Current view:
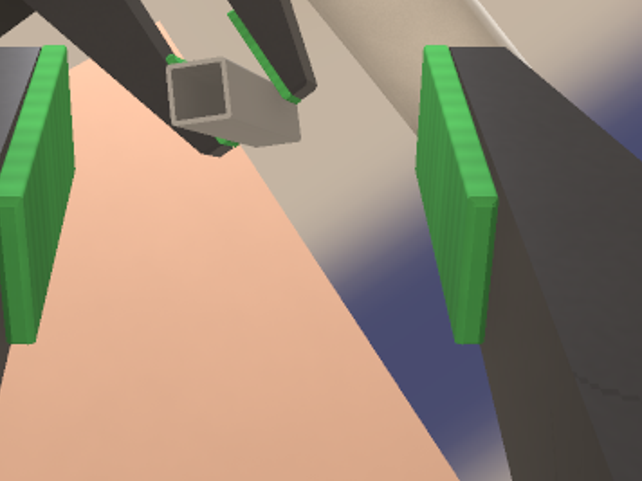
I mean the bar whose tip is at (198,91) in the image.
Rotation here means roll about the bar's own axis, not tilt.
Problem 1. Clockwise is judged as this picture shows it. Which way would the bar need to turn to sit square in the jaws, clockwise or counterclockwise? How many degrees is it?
Counterclockwise, 26.9°

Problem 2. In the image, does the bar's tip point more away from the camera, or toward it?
Toward
